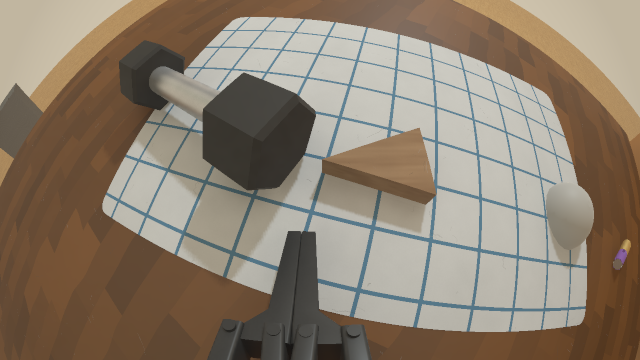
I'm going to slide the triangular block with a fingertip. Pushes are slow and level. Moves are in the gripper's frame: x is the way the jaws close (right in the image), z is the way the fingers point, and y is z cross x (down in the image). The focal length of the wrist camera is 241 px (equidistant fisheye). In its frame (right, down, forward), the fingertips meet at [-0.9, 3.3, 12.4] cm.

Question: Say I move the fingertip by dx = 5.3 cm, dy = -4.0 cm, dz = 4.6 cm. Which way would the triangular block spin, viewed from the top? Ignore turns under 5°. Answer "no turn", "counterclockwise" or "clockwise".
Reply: clockwise

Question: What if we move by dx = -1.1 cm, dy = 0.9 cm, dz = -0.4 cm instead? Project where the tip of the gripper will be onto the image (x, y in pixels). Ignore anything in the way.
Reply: [282, 260]

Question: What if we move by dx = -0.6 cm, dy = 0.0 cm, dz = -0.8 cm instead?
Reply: [290, 252]
